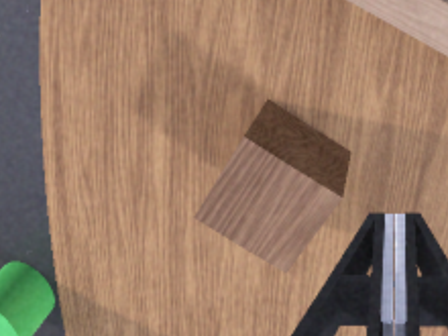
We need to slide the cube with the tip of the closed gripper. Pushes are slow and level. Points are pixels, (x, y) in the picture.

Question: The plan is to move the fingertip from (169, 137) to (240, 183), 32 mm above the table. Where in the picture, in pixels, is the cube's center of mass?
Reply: (276, 183)

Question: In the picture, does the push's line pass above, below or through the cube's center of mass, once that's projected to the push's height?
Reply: Below it

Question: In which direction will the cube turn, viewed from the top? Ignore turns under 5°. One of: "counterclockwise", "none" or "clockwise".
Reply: counterclockwise
